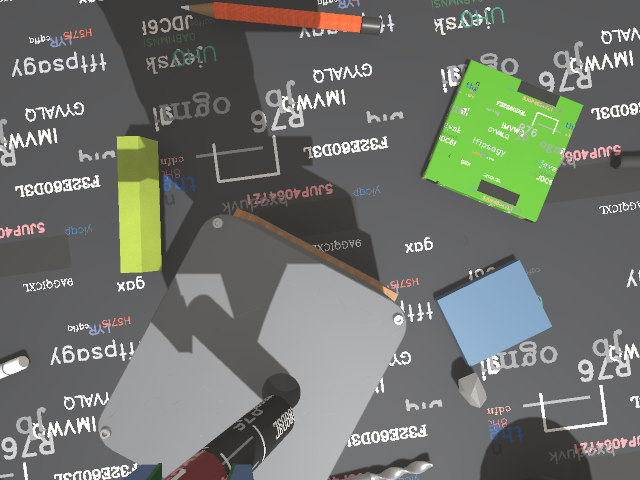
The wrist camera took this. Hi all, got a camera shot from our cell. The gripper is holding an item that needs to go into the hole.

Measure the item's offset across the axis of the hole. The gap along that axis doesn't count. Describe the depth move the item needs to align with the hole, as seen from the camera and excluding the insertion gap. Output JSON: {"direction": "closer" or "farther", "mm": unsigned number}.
{"direction": "closer", "mm": 3.6}

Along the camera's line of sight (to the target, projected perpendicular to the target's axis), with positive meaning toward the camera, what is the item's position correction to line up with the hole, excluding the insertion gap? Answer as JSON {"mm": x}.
{"mm": 3.6}

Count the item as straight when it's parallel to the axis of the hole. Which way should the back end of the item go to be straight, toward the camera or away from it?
Toward the camera, by 7°.

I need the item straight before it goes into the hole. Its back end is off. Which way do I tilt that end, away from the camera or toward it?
Toward the camera.

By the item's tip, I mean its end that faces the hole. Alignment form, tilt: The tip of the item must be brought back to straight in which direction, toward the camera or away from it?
The tip must be brought back 7° away from the camera.

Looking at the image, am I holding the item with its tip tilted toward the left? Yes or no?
No

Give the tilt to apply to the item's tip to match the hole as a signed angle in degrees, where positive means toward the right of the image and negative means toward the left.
-25°
